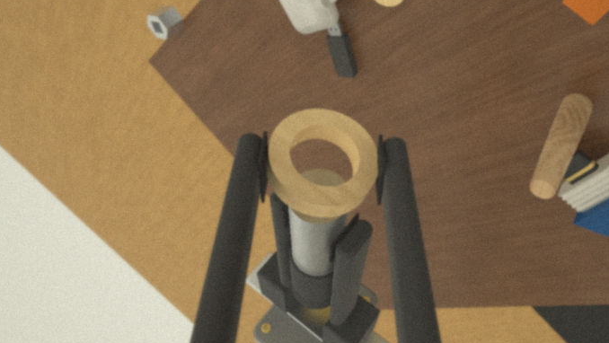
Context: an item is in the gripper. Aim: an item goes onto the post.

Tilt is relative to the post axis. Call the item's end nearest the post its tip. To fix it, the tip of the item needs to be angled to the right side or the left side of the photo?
It needs to be angled to the right side.
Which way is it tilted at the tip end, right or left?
left
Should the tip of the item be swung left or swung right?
It should be swung right.
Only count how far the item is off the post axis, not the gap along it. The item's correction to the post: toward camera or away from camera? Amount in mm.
Toward camera, 2 mm.
